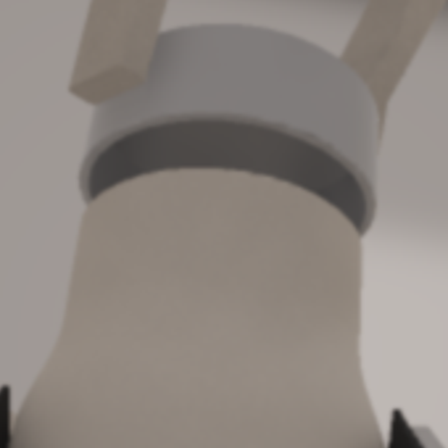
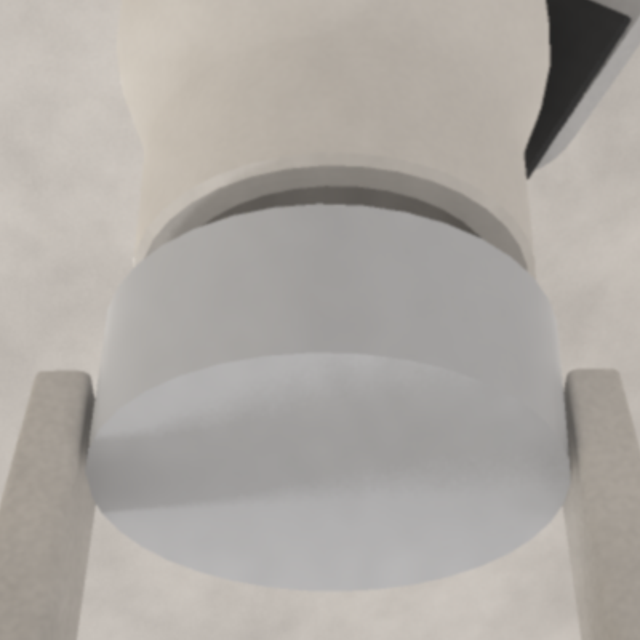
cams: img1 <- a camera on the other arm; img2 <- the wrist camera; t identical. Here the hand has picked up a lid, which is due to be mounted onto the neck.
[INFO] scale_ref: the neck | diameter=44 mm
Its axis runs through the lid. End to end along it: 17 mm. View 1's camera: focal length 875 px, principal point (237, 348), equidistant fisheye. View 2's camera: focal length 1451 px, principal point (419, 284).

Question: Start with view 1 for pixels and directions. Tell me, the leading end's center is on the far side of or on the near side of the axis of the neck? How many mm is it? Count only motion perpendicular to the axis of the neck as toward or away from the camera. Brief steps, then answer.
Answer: View 1: leading end at (226, 204), neck at (220, 242)
View 2: leading end at (333, 347), neck at (335, 292)
Let g be the gap along the axis, d the offset away from view 1's camera, and s the offset to the right in view 1
s ≈ 0.2 mm
In view 1 it looks 6.2 mm out along the axis: 0.88 g - 0.47 d = 6.2
In view 2 it looks 5.8 mm out along the axis: 0.81 g + 0.43 d - 0.41 s = 5.8
Solving: g = 7.2 mm, d = 0.2 mm
Final answer: far side, 0.2 mm
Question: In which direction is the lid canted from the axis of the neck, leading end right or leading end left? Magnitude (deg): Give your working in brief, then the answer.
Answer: Leading end at (226, 204)
10 mm back along its center line: (232, 152)
If it were straight, that would be at (231, 152)
The difference has a component of 1.1 px right
At about 6.06 px/mm, that's 1.1 / 6.06 = 0.2 mm
Its rear end leans asin(0.2 / 10) = 1° that way, so its leading end points left
Final answer: left, 1°
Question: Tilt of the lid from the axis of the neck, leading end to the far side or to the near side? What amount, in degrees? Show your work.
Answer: Leading end at (226, 204)
10 mm back along its center line: (232, 152)
If it were straight, that would be at (231, 152)
The difference has a component of 0.3 px to the far side
At about 3.35 px/mm, that's 0.3 / 3.35 = 0.1 mm
Its rear end leans asin(0.1 / 10) = 1° that way, so its leading end points to the near side
Final answer: near side, 1°
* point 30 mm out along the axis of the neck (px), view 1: (236, 90)
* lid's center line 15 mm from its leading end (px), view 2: (330, 470)
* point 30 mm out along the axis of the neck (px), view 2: (336, 541)
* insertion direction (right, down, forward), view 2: [-0.04, -0.80, 0.59]
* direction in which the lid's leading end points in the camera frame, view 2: [-0.02, -0.80, 0.60]
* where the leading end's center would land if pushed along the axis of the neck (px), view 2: (333, 293)
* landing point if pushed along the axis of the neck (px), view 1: (222, 243)
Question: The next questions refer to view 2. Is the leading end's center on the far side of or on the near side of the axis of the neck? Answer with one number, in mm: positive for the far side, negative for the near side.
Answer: 0.0
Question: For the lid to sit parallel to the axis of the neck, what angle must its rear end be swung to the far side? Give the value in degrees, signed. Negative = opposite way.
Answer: 0
